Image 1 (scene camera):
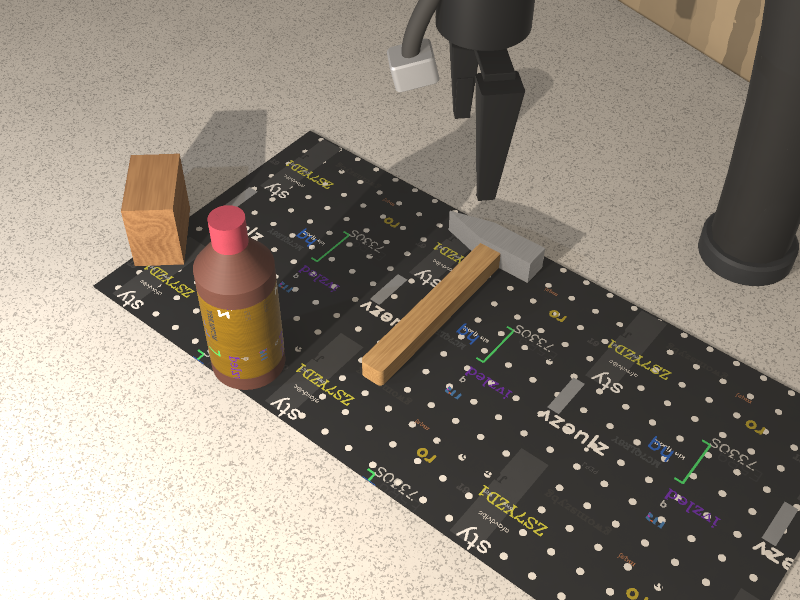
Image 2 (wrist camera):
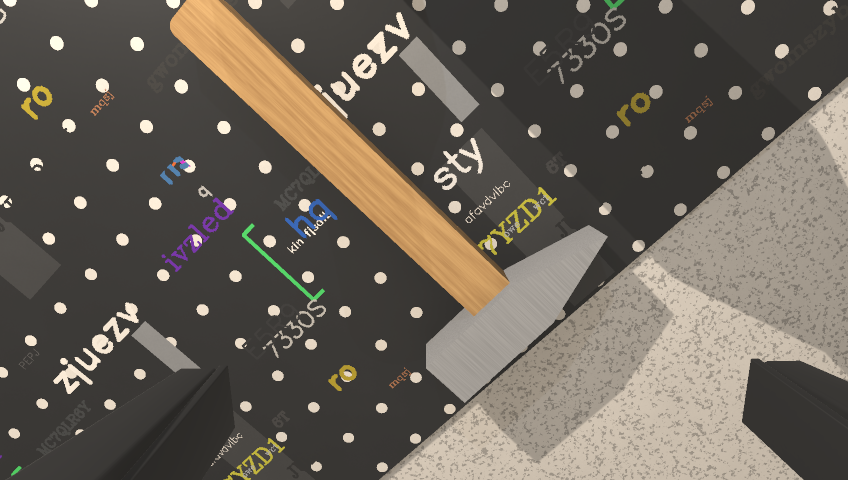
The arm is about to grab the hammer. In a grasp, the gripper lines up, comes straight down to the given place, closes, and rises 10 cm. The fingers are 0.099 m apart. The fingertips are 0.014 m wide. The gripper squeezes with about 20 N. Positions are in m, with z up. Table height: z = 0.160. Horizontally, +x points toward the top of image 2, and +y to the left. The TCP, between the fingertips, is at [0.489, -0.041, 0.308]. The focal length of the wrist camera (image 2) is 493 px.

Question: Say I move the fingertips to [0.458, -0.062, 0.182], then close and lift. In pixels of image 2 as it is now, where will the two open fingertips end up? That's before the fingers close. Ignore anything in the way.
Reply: [391, 310] and [608, 307]

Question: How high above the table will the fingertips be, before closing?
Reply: 0.022 m

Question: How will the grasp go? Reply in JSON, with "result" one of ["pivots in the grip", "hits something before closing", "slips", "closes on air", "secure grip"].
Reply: {"result": "secure grip"}

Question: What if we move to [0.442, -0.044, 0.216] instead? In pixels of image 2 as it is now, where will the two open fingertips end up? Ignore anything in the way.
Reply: [339, 380] and [589, 377]

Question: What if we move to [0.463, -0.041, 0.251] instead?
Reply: [308, 373] and [619, 369]

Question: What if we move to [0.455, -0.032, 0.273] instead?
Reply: [258, 437] and [613, 433]

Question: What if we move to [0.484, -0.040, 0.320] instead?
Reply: [203, 455] and [776, 449]

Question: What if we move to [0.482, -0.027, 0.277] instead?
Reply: [227, 356] and [608, 351]

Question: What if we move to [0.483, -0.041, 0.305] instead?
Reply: [240, 415] and [730, 409]
